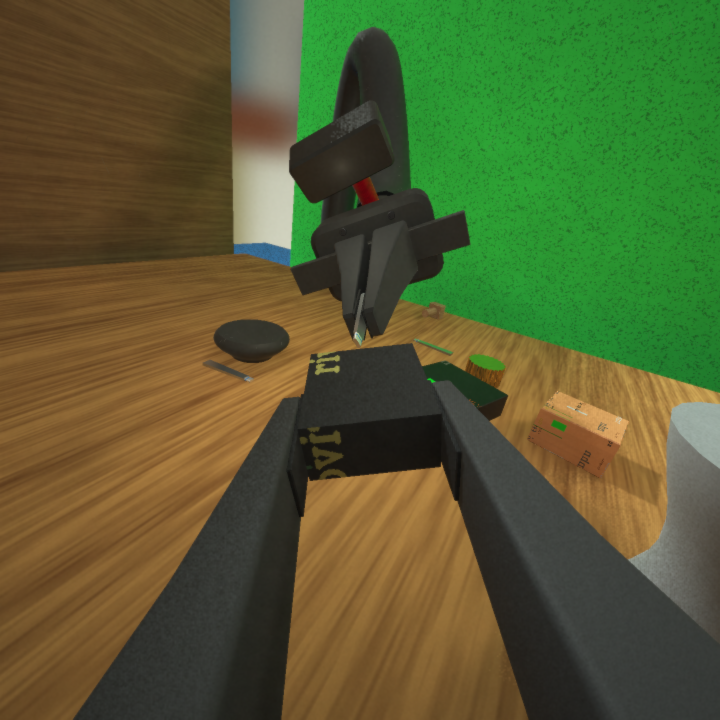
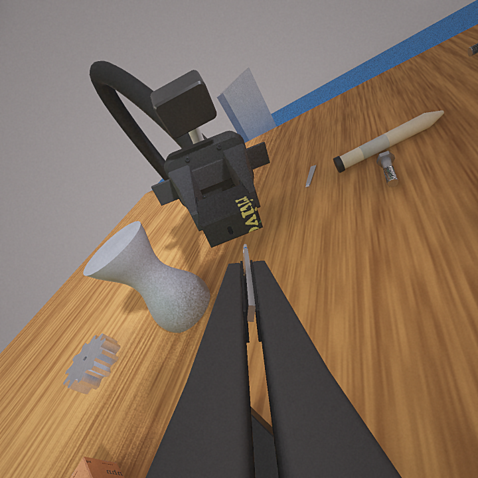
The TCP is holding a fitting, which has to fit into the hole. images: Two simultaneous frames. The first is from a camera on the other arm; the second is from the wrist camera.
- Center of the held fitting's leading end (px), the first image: (356, 343)
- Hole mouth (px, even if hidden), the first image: (370, 372)
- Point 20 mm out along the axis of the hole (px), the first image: (366, 346)
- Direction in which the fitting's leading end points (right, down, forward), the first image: [-0.10, 0.56, -0.82]
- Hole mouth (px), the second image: (230, 230)
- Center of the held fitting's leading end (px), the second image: (245, 248)
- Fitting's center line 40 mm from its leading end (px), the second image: (250, 307)
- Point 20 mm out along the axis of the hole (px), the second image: (237, 248)
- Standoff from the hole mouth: 23 mm
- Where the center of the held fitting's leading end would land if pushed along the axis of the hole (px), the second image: (236, 227)
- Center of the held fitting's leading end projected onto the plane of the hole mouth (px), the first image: (359, 372)
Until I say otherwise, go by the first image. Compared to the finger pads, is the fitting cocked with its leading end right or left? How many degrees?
0°
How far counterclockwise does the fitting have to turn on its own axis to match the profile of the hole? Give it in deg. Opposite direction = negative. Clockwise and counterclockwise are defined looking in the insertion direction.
23
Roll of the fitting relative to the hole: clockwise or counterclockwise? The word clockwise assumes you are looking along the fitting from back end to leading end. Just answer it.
Clockwise
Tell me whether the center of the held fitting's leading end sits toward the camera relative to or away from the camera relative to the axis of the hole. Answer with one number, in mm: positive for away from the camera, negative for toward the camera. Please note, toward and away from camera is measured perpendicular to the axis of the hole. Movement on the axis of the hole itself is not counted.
0
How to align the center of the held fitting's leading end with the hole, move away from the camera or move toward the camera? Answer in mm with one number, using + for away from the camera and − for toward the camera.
0
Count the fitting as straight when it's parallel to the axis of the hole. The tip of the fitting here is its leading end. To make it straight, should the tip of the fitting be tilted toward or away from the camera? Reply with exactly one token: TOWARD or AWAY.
TOWARD
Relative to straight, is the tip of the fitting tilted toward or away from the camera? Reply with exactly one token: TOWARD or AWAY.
AWAY
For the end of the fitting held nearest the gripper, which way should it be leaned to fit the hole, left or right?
left
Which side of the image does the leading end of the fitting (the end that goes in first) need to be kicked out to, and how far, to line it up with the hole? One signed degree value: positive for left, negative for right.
-9°
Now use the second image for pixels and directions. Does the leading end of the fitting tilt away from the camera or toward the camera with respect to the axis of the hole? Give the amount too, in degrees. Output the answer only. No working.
Away, 5°
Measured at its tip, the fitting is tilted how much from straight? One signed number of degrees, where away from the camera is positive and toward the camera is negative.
+5°
